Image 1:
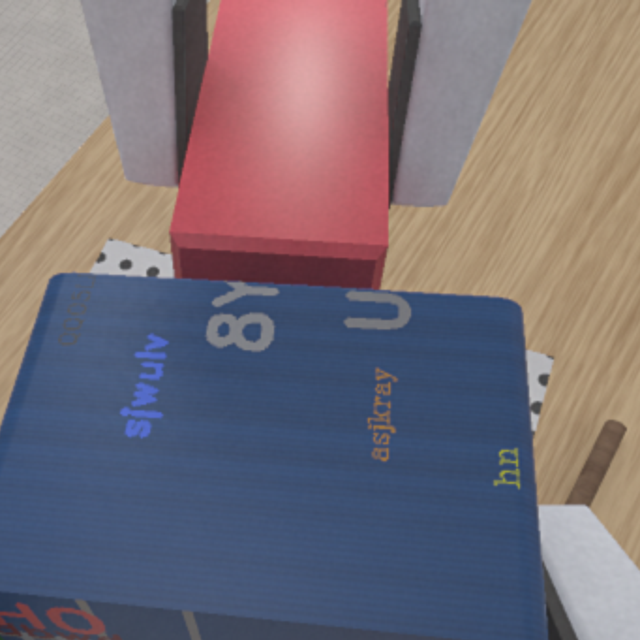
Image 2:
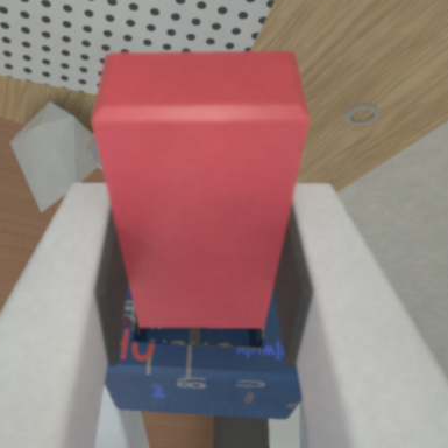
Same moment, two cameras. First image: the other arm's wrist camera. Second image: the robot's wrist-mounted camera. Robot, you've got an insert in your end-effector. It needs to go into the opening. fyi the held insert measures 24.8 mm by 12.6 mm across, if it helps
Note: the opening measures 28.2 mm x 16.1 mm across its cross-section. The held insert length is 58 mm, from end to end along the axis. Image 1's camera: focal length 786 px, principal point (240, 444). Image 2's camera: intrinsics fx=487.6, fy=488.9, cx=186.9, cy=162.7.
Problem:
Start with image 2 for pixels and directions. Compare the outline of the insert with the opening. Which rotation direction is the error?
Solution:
Counterclockwise
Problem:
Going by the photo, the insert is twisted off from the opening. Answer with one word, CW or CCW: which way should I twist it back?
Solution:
CW
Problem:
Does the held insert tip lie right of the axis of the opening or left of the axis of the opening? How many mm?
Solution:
0 mm
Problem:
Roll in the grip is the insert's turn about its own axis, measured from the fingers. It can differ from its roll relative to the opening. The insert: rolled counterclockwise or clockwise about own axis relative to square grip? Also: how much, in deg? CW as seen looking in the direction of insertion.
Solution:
0 degrees
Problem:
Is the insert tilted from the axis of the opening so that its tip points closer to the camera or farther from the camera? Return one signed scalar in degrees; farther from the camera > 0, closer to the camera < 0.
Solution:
-3
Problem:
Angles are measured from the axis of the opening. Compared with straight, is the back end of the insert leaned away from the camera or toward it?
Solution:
Away from the camera
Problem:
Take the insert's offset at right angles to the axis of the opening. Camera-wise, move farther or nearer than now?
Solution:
Farther
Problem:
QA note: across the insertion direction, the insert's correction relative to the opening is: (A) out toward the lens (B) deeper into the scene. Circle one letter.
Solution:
B
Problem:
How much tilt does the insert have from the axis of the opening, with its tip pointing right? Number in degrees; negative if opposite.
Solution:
+1
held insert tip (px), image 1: (275, 286)
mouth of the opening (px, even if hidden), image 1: (263, 363)
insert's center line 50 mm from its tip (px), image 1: (300, 52)
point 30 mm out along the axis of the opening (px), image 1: (288, 184)
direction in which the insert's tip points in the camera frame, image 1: [-0.10, 0.83, -0.55]
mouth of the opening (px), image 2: (199, 307)
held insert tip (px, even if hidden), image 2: (201, 300)
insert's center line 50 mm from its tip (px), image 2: (200, 127)
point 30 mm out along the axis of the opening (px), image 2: (201, 240)
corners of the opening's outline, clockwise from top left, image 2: (141, 272), (259, 278), (262, 347), (133, 339)
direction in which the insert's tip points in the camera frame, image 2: [0.02, 0.67, 0.74]
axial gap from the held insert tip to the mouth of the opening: 10 mm
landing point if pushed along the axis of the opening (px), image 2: (200, 318)
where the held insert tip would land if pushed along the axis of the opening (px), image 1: (266, 350)
